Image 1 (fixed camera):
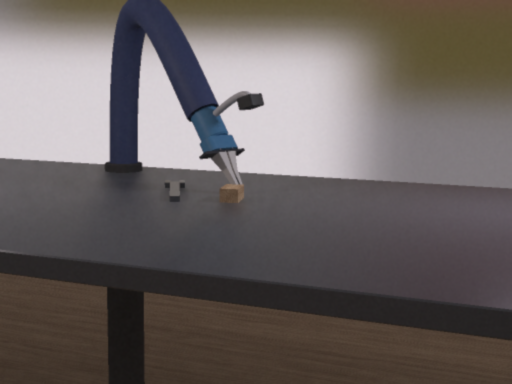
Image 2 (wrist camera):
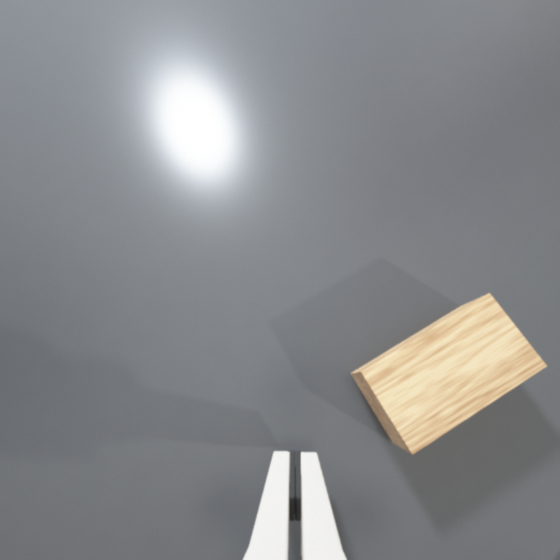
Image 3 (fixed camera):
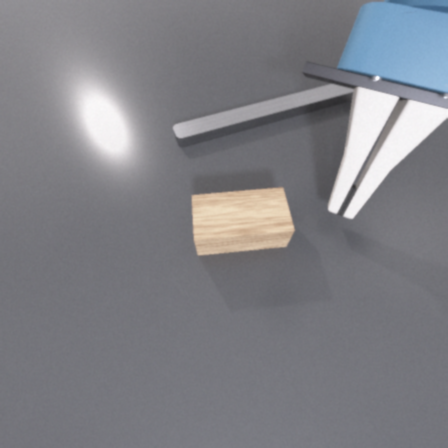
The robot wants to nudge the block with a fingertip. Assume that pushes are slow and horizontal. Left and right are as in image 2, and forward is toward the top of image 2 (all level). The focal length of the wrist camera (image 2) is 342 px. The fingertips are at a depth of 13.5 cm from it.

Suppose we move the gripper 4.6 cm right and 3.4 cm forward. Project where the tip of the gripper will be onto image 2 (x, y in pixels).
(402, 371)

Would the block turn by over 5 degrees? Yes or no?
Yes

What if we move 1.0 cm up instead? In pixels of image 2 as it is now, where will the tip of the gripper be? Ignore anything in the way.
(295, 467)

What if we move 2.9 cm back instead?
(296, 547)
